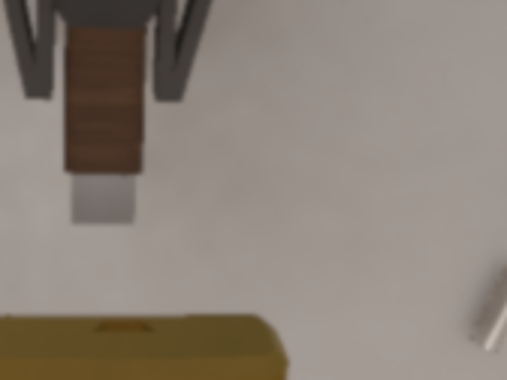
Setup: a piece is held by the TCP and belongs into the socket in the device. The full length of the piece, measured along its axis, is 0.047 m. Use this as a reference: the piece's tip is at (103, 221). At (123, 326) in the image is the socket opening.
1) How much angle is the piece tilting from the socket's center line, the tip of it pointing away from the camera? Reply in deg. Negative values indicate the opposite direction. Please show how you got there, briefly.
If it were straight, the piece would be seen about 66° from end-on
It's seen about 72° from end-on
Its rear end leans 72 - 66 = 6° further from the camera, so its tip points nearer to the camera
Final answer: -6
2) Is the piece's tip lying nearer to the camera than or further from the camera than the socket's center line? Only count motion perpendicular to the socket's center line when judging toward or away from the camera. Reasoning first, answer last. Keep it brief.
Tip at (103, 221), socket at (123, 326)
Gap along the axis ≈ 18.2 mm
Pushed straight in, it lands at (103, 331)
Its miss has a component of 5.5 px nearer to the camera
Scale that way ≈ 3.42 px/mm
Offset = 5.5 / 3.42 = 1.6 mm
Final answer: nearer
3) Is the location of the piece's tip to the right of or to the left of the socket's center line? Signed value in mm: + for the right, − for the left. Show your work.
Tip at (103, 221), socket at (123, 326)
Gap along the axis ≈ 18.2 mm
Pushed straight in, it lands at (103, 331)
Its miss has a component of 20.2 px to the left
Scale that way ≈ 6.59 px/mm
Offset = 20.2 / 6.59 = 3.1 mm
Final answer: -3.1
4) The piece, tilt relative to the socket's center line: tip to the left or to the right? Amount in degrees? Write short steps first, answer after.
Tip at (103, 221)
20 mm back along its center line: (104, 81)
If it were straight, that would be at (105, 84)
The difference has a component of 1.5 px to the left
At about 7.38 px/mm, that's 1.5 / 7.38 = 0.2 mm
Its rear end leans asin(0.2 / 20) = 1° that way, so its tip points to the right
Final answer: right, 1°
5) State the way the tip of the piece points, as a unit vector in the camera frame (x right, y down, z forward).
[-0.05, 0.98, 0.18]
